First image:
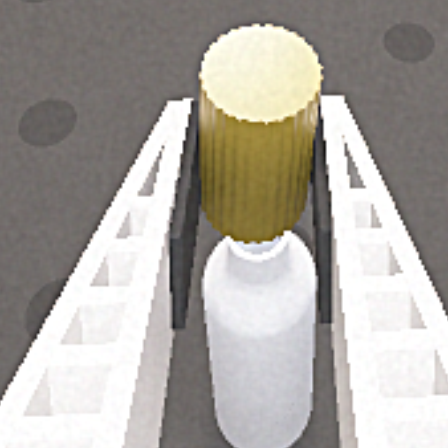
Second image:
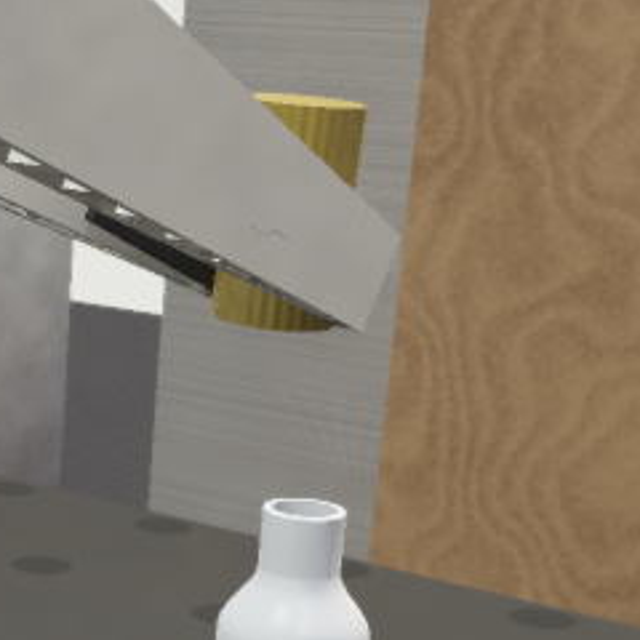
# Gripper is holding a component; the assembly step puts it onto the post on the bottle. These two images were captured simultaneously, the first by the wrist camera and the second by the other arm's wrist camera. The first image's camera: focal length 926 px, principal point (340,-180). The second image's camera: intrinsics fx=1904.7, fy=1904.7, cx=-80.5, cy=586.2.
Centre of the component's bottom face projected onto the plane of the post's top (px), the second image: (254,517)
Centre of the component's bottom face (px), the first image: (254,193)
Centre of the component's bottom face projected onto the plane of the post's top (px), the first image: (257,283)
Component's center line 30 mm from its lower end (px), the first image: (261,72)
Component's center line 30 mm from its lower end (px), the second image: (302,101)
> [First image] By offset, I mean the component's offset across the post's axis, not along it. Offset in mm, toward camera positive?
10.4 mm
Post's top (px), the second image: (304,508)
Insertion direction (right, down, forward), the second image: [-0.03, 0.95, 0.30]
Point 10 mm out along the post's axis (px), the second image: (311,442)
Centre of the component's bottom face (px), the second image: (272,319)
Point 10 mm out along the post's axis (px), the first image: (257,199)
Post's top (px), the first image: (258,228)
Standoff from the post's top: 29.1 mm
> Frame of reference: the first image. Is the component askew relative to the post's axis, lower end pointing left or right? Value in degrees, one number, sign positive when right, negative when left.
-3
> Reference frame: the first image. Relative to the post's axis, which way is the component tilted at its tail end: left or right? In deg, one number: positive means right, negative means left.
3
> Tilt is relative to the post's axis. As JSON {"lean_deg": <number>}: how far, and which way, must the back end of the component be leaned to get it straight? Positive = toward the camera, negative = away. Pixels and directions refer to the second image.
{"lean_deg": -2}
